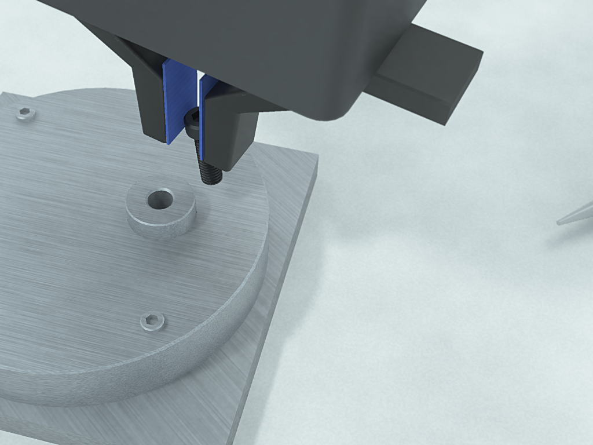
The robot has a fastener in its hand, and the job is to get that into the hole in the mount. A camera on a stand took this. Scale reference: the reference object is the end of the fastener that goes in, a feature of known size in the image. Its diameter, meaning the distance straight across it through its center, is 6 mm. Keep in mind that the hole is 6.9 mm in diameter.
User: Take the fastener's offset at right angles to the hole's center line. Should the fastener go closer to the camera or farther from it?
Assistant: Closer
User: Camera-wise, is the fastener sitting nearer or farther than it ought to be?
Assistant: farther
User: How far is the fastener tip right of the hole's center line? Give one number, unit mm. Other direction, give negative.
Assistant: 14.4
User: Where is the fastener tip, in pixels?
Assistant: (212,178)
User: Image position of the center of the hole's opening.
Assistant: (160,198)
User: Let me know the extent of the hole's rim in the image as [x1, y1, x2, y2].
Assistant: [147, 189, 172, 208]
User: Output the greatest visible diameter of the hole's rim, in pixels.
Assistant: 26
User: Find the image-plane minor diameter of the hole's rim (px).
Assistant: 19
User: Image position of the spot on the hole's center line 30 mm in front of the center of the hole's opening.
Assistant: (149,116)
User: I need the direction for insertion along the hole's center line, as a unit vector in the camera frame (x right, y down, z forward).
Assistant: [-0.04, 0.64, 0.76]
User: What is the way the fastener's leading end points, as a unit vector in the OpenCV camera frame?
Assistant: [0.05, 0.68, 0.73]
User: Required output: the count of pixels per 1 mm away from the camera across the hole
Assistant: 2.8
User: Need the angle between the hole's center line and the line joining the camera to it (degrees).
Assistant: 42
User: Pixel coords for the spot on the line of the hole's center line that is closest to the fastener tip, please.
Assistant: (159,191)
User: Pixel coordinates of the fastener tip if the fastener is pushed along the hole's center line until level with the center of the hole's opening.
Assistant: (212,185)
